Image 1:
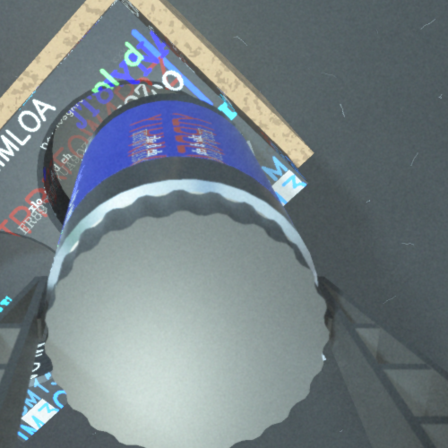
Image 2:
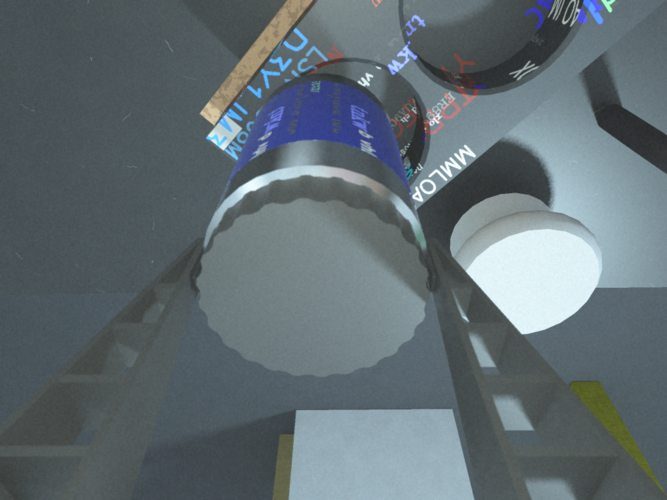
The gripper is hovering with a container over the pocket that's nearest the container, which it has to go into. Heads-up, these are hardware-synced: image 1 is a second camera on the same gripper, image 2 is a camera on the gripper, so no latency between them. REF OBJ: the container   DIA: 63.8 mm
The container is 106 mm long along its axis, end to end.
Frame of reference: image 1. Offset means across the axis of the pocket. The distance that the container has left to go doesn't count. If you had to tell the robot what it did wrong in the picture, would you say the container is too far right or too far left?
I'd say it's too far right.

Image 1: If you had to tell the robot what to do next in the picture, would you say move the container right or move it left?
I'd say move it left.

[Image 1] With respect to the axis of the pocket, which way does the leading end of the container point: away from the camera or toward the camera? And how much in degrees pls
0 degrees
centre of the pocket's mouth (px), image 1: (135, 177)
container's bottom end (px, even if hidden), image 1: (166, 176)
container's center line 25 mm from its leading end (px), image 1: (169, 201)
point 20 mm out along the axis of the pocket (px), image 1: (135, 197)
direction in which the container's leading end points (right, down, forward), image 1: [0.00, -0.34, 0.94]
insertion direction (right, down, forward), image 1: [0.00, -0.34, 0.94]
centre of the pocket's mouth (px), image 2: (348, 143)
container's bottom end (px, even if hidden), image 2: (323, 145)
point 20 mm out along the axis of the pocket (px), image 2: (349, 162)
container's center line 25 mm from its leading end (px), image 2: (321, 168)
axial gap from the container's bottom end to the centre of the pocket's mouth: 0.1 mm
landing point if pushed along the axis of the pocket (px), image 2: (323, 144)
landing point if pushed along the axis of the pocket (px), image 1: (166, 176)
